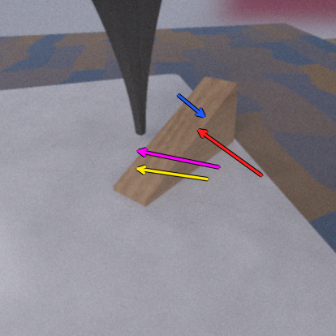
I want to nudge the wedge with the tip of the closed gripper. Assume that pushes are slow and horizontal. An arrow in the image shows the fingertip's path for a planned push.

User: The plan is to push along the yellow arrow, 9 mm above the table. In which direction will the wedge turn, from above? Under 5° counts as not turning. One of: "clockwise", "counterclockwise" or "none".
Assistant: clockwise

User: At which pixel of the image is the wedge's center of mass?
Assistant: (192, 135)

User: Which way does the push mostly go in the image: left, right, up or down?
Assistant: left
